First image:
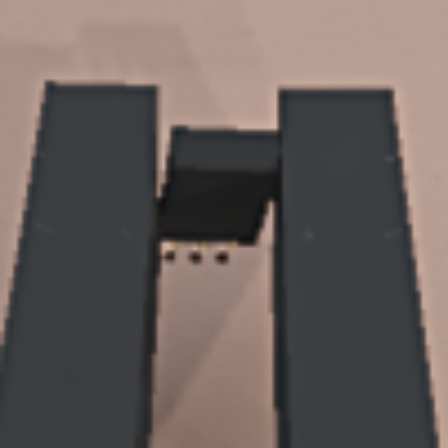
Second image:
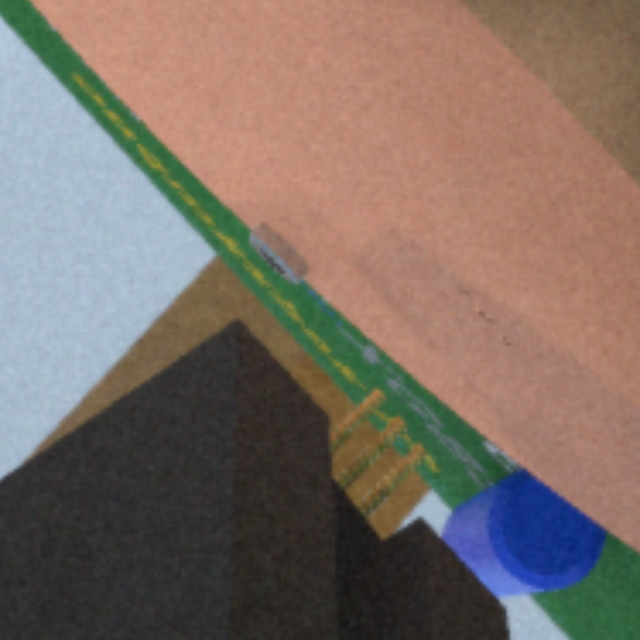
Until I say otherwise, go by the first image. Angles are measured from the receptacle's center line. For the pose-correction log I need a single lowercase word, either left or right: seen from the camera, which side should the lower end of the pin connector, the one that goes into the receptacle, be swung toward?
right

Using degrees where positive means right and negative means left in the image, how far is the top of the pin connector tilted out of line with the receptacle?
4°

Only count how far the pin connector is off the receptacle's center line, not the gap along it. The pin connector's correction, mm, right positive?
-0.6 mm

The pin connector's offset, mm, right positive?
0.6 mm

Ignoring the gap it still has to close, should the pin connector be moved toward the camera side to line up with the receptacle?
No

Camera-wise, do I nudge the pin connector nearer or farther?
farther

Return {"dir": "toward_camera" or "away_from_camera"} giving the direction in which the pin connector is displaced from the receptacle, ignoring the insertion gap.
{"dir": "toward_camera"}
